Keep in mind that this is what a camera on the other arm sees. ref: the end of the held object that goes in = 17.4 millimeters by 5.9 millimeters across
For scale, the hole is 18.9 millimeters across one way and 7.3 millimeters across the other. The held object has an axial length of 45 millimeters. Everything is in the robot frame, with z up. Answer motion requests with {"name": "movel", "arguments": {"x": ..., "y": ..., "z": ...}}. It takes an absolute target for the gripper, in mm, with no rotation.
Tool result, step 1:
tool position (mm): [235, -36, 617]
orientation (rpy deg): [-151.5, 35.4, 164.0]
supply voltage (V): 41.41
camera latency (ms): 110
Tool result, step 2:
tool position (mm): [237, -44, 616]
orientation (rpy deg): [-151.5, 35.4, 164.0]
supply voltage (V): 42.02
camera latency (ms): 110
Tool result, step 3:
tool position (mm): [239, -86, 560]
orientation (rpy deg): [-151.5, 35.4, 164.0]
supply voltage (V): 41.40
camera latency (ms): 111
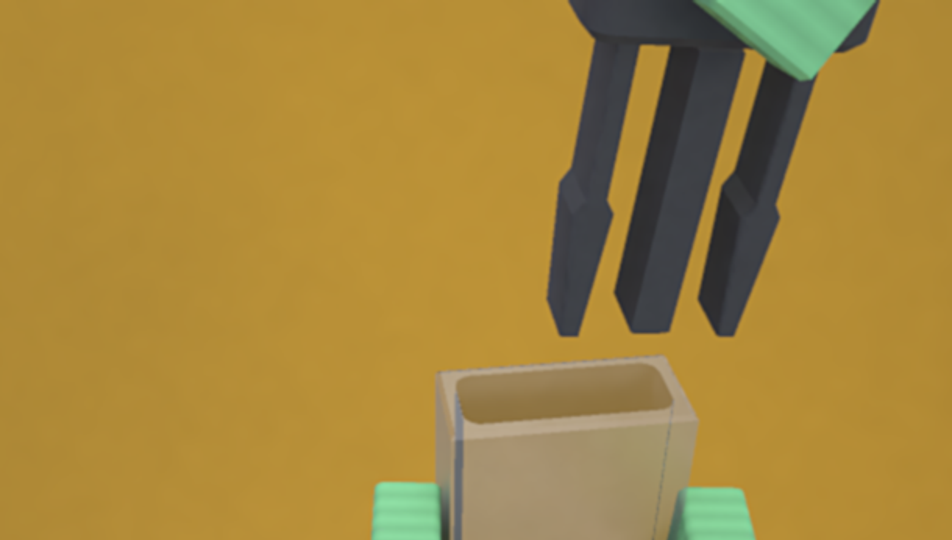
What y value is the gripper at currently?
-86 mm
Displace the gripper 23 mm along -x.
{"name": "movel", "arguments": {"x": 216, "y": -86, "z": 560}}
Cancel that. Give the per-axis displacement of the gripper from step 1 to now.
[4, -50, -57]
